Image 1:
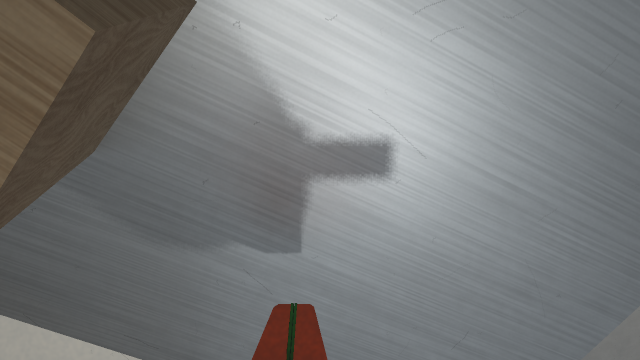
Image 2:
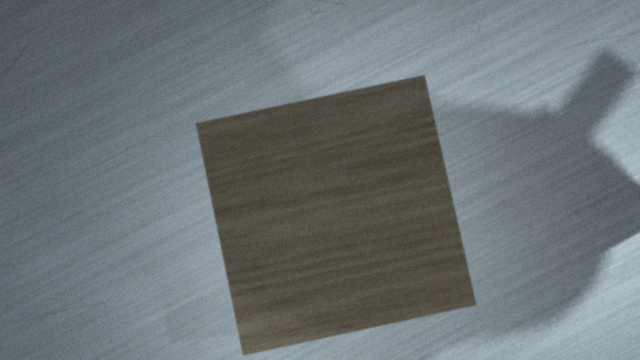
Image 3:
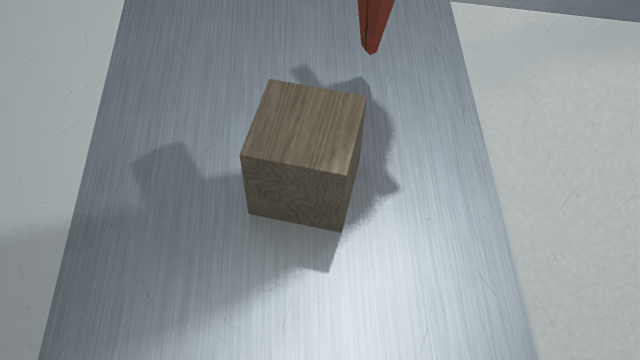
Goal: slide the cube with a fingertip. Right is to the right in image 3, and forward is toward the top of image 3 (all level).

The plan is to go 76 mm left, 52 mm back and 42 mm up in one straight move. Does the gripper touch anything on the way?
No.
